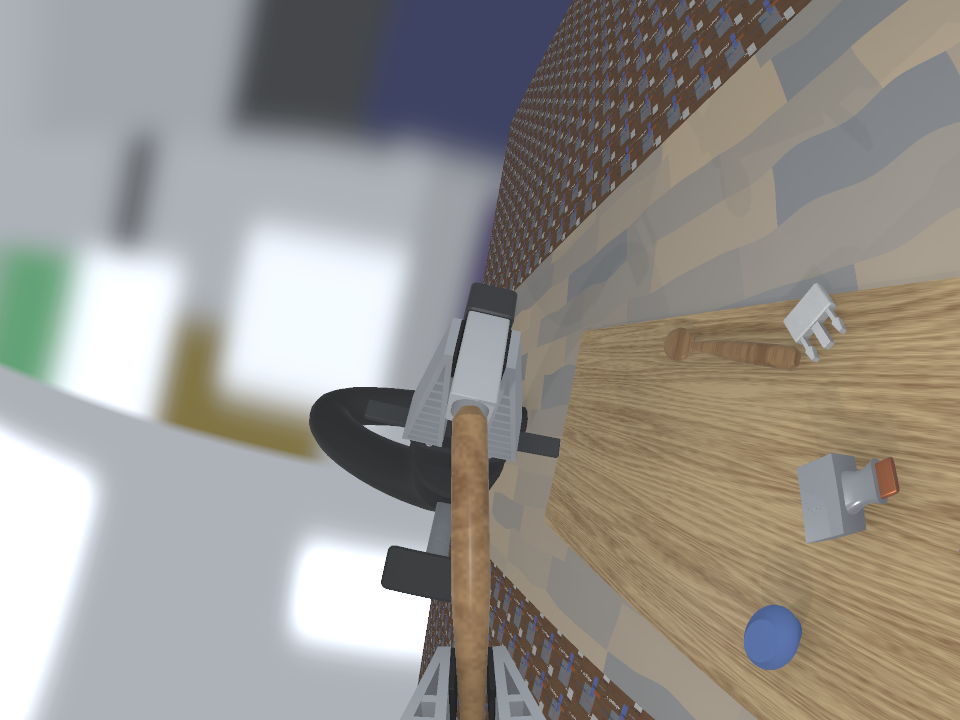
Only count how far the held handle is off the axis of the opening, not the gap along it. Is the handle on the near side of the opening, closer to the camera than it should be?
Yes

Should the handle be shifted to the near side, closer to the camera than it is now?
No

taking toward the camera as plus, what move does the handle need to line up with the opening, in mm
-15.5 mm

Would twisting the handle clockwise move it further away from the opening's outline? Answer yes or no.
No

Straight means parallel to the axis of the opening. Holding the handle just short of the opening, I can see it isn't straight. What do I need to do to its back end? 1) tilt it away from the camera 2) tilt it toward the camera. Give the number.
2

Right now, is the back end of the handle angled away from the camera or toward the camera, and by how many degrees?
Away from the camera, 5 degrees

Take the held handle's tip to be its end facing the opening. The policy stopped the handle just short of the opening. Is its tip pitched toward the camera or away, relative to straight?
Its tip is pitched toward the camera.

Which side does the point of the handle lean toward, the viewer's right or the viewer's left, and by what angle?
The viewer's left, 10°
